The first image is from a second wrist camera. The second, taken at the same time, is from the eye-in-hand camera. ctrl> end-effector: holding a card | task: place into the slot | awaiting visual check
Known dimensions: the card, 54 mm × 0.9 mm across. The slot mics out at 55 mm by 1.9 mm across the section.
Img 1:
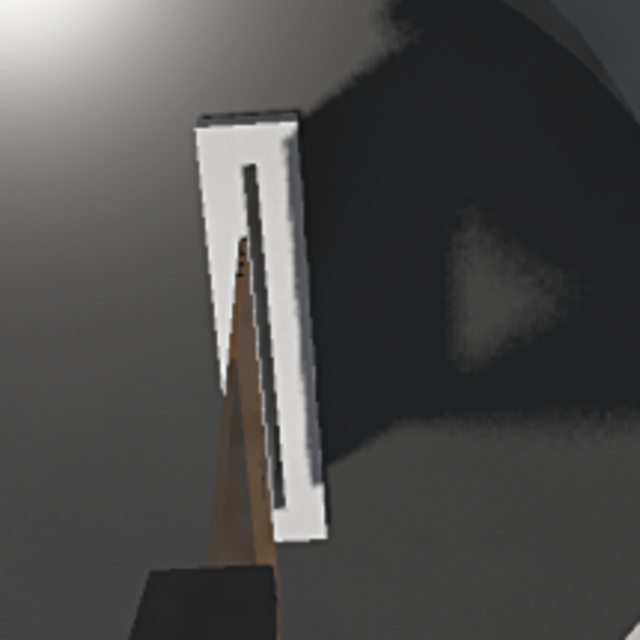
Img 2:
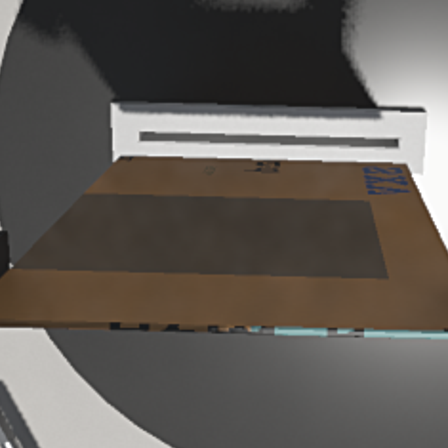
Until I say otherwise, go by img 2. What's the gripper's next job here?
It's lined up and straight, so guide it straight in.
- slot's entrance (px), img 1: (265, 347)
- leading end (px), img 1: (261, 429)
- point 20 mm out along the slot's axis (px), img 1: (261, 420)
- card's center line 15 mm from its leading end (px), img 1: (257, 494)
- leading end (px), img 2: (263, 161)
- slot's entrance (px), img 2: (269, 139)
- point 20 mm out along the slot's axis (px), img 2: (264, 158)
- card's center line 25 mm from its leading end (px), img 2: (256, 191)
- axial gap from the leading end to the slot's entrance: 0.0221 m
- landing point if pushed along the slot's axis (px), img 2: (268, 140)
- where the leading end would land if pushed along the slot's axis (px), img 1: (265, 347)

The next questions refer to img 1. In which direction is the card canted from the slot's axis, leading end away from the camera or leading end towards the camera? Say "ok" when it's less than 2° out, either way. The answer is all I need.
ok
